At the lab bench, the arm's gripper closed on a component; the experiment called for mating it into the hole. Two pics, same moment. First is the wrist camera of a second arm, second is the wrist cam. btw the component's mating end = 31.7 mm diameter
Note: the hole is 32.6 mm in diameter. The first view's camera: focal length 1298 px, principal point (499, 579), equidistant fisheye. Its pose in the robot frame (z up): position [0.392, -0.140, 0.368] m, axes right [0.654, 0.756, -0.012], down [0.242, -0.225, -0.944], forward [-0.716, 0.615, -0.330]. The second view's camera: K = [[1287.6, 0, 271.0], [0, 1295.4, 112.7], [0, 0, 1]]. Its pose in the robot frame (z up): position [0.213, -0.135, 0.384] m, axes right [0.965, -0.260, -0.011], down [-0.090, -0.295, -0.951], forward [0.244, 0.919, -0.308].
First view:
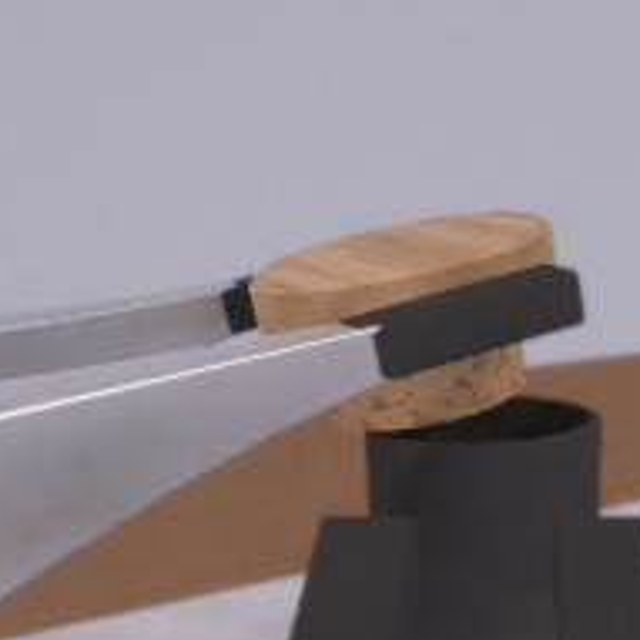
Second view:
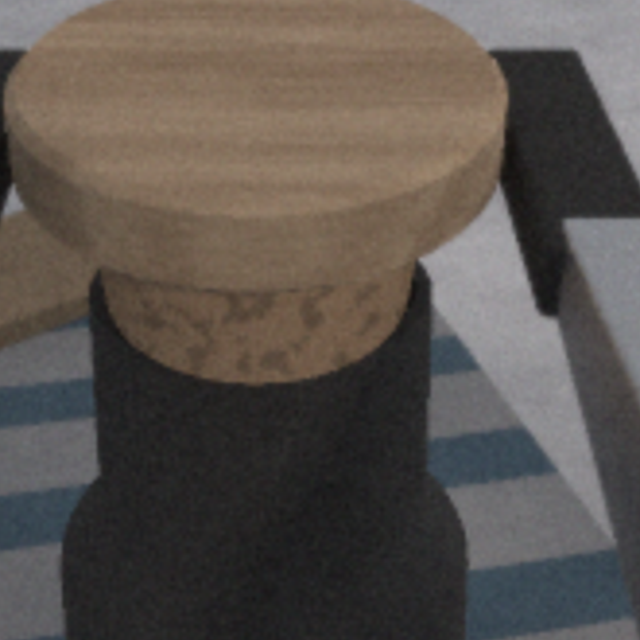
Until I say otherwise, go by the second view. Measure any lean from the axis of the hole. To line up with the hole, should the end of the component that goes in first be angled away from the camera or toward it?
toward
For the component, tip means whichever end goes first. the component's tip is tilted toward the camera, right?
no
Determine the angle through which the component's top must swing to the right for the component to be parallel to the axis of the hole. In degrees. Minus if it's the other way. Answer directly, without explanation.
0
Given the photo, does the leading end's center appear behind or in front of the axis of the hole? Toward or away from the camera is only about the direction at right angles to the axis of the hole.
in front
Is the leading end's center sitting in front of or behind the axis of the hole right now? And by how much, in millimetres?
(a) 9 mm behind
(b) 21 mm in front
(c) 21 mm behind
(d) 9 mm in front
d
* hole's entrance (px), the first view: (482, 417)
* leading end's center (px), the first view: (428, 396)
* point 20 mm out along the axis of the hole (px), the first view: (480, 286)
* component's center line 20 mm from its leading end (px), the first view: (402, 266)
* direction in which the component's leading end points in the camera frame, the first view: [0.17, 0.90, 0.41]
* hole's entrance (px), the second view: (260, 282)
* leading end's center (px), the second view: (257, 283)
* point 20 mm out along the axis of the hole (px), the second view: (257, 99)
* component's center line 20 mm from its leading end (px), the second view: (256, 101)
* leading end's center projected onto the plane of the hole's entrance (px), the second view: (258, 321)
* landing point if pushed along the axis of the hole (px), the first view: (429, 423)
